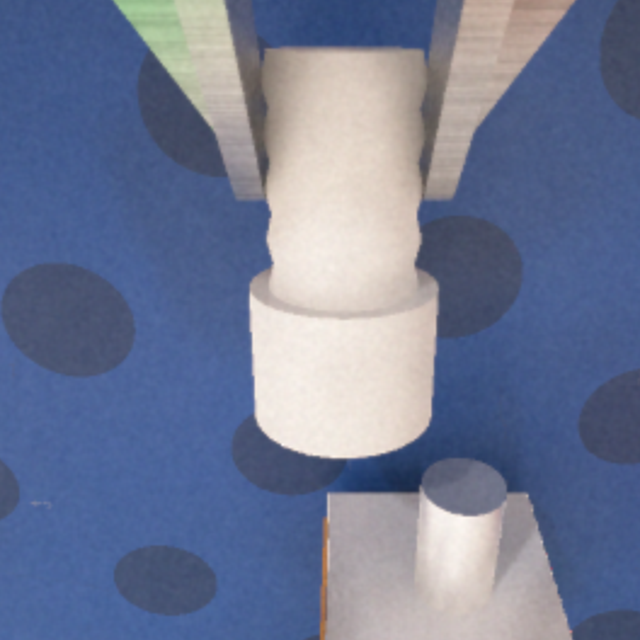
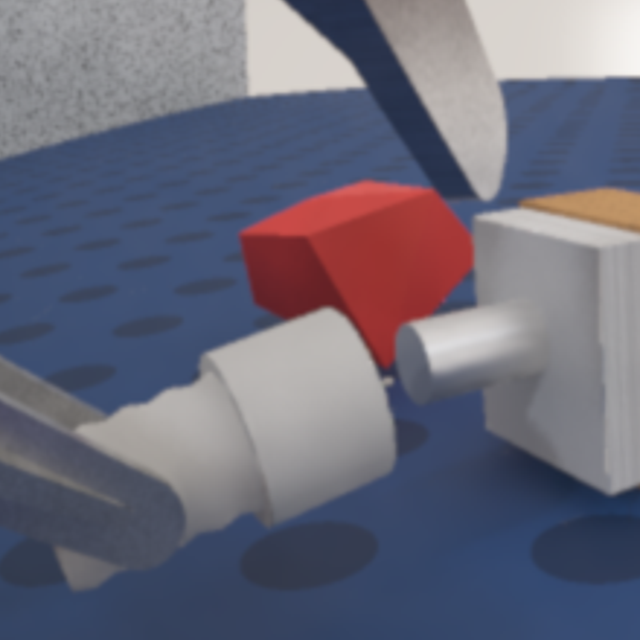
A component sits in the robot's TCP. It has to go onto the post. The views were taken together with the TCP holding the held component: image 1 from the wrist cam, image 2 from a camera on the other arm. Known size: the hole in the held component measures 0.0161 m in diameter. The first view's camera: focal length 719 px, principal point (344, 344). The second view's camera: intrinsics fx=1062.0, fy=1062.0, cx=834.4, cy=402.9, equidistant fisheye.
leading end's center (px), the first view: (343, 411)
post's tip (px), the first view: (464, 485)
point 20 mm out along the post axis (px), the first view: (474, 392)
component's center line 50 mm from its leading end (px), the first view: (344, 63)
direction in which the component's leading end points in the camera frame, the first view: [0.00, 0.91, 0.41]
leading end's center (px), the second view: (355, 391)
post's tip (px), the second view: (413, 364)
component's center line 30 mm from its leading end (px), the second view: (178, 466)
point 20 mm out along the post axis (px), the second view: (311, 390)
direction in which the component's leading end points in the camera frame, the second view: [0.67, -0.35, 0.65]
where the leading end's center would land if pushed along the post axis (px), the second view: (467, 363)
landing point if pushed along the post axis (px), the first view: (343, 507)

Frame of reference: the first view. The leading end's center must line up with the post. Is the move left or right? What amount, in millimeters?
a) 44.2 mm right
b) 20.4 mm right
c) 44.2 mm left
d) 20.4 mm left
b

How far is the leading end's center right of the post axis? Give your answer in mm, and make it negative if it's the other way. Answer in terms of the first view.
-20.4

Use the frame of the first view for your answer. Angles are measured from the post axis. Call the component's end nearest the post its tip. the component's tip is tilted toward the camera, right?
yes

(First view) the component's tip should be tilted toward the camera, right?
no

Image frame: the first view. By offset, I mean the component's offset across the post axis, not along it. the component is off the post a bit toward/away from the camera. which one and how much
toward, 7.6 mm

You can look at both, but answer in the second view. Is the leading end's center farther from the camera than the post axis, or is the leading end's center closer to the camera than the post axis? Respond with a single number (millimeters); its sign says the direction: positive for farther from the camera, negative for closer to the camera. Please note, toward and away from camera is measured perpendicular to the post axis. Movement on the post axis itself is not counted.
-21.6
